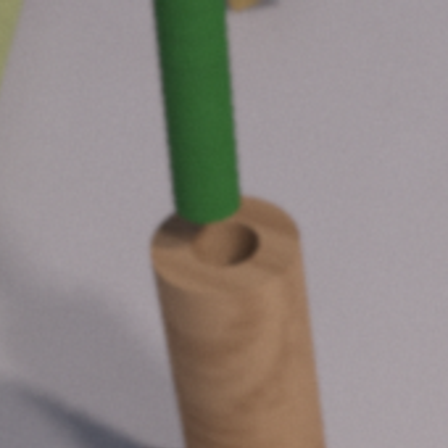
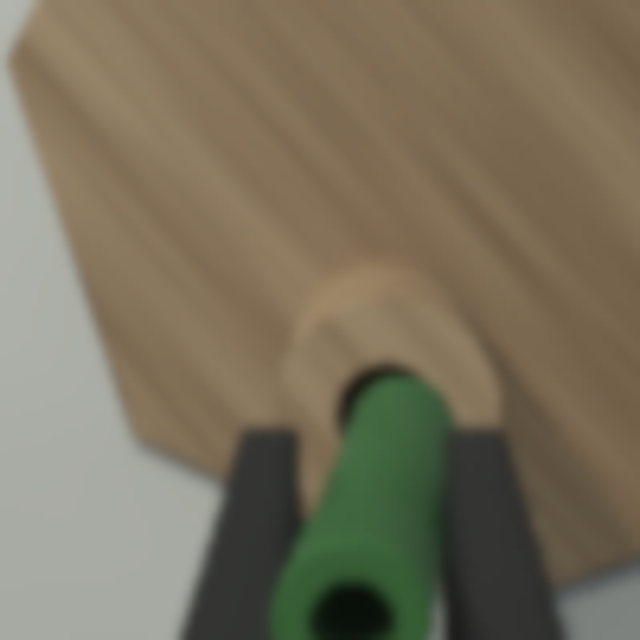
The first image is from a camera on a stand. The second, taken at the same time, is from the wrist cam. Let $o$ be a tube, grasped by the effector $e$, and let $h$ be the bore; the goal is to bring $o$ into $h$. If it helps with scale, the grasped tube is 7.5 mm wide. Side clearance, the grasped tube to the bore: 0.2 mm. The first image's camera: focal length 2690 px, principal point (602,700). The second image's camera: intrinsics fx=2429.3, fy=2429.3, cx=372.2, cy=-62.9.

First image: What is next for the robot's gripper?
Tilt the tube's rear end 3° left, pivoting on its tip. Move the tube 1.2 mm right. Then push it straight in.
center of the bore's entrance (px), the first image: (225,243)
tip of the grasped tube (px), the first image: (207,201)
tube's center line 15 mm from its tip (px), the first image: (196,89)
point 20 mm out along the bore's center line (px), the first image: (203,99)
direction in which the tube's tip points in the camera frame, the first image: [-0.04, 0.65, 0.76]
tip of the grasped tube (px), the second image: (404,429)
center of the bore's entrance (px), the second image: (386,415)
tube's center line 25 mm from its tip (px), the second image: (389,487)
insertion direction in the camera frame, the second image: [0.00, 0.07, 1.00]
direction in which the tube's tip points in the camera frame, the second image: [0.05, 0.06, 1.00]
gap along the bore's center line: 6.3 mm
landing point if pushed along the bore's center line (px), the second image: (403,417)
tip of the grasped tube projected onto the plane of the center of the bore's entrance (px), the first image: (214,245)
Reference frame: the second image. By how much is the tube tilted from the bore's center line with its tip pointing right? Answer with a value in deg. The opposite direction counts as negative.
+3
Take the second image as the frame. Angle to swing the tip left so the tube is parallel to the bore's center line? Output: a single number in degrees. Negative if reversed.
+3
